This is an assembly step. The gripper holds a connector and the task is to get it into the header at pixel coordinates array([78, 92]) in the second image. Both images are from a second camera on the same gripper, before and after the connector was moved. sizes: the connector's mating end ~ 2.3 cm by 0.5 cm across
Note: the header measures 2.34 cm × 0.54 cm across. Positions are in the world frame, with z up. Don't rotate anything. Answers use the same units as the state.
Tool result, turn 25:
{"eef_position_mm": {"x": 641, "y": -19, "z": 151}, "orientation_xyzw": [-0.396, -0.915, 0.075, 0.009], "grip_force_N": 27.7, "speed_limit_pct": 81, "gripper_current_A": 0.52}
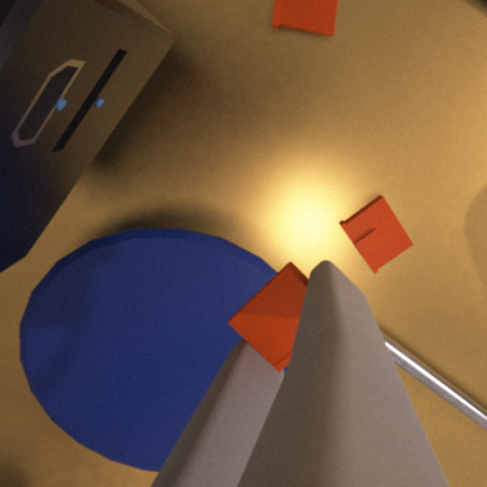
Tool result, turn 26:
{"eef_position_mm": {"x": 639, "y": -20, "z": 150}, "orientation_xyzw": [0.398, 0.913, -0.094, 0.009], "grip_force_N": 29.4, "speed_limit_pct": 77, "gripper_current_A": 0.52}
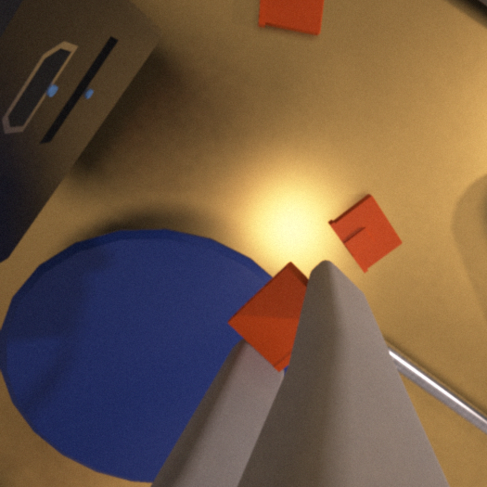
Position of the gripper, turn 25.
{"x": 641, "y": -19, "z": 151}
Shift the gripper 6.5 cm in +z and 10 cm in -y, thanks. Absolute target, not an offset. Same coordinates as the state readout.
{"x": 639, "y": -120, "z": 215}
